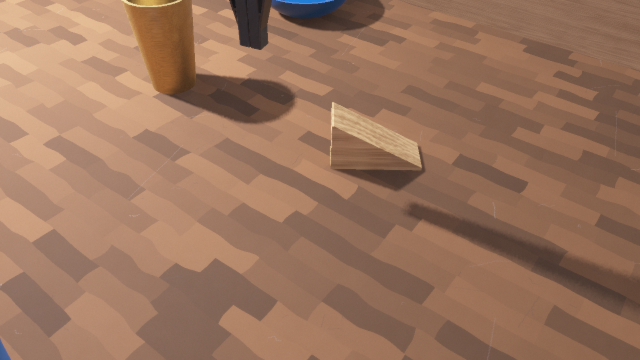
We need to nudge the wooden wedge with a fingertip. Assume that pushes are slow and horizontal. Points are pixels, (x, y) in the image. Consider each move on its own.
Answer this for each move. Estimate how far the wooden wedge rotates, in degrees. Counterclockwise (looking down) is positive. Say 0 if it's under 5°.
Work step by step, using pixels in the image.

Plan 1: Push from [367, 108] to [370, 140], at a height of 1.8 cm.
Center of mass: [362, 142]
Looking along the push, its line passes 0.7 cm left of the center of mass.
Pushing on the left turns it clockwise.
Answer: -24

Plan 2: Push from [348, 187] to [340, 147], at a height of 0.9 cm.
Center of mass: [362, 142]
Looking along the push, its line passes 1.9 cm left of the center of mass.
Pushing on the left turns it clockwise.
Answer: -34

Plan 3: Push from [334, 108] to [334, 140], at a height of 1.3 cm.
Center of mass: [362, 142]
Looking along the push, its line passes 2.5 cm right of the center of mass.
Pushing on the right turns it counterclockwise.
Answer: 24

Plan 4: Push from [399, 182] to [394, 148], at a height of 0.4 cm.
Center of mass: [362, 142]
Looking along the push, its line passes 3.1 cm right of the center of mass.
Pushing on the right turns it counterclockwise.
Answer: 43

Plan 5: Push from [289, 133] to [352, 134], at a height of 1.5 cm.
Center of mass: [362, 142]
Looking along the push, its line passes 1.3 cm left of the center of mass.
Pushing on the left turns it clockwise.
Answer: -27
